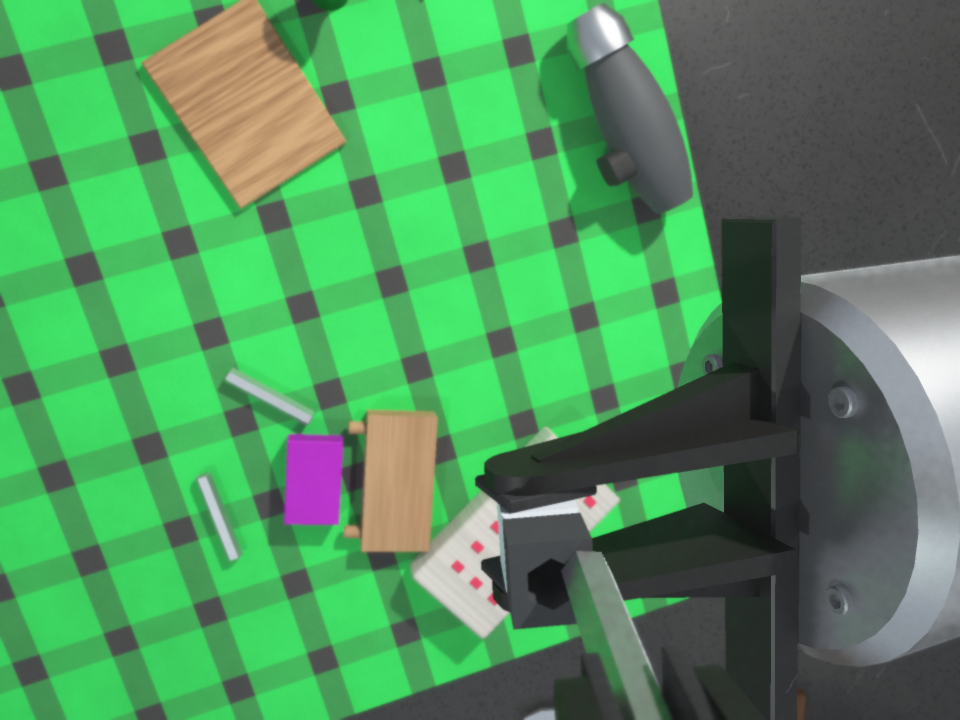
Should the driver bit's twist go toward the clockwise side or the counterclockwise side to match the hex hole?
clockwise

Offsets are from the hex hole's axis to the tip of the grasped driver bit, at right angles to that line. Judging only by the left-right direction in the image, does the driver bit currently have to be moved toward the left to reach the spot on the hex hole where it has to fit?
Yes

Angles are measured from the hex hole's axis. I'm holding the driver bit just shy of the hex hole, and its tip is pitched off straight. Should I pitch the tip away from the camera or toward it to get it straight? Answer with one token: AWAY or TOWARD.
AWAY

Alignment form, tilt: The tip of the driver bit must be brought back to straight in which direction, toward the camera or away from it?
The tip must be brought back 3° away from the camera.
